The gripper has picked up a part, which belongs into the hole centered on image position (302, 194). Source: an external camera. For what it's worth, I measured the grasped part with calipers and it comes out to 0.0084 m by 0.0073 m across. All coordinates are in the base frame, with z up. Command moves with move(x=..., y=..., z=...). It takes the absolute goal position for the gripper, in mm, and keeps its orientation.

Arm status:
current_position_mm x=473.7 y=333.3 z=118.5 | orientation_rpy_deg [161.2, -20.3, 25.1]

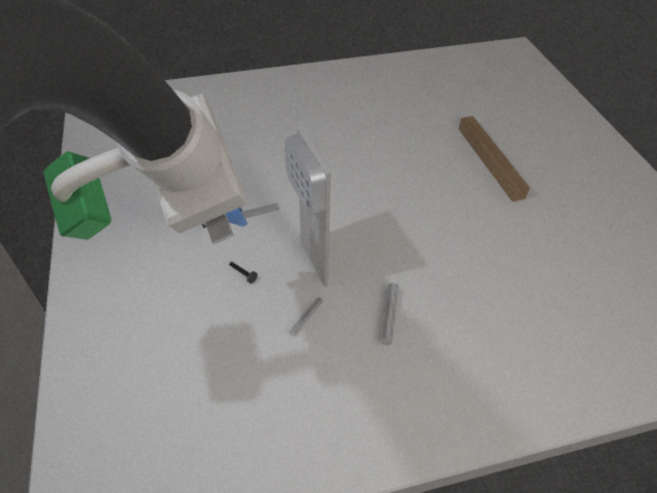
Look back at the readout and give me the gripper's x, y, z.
x=473.7 y=333.3 z=118.5
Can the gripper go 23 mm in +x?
move(x=496.7, y=333.3, z=118.5)
